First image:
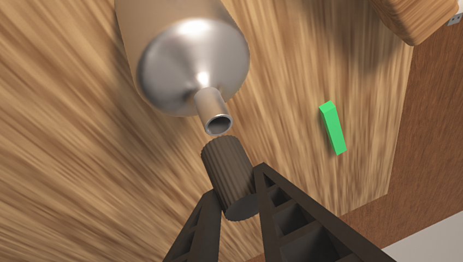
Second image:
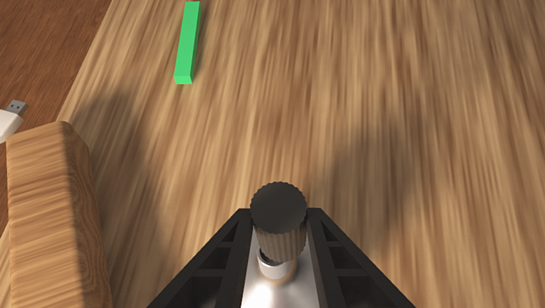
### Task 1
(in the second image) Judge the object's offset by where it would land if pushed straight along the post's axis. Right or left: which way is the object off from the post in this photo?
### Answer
It's off to the right.

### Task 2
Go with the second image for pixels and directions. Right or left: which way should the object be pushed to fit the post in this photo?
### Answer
It should be pushed to the left.

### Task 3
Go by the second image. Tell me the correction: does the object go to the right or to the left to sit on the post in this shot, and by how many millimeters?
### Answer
To the left, 3.5 millimeters
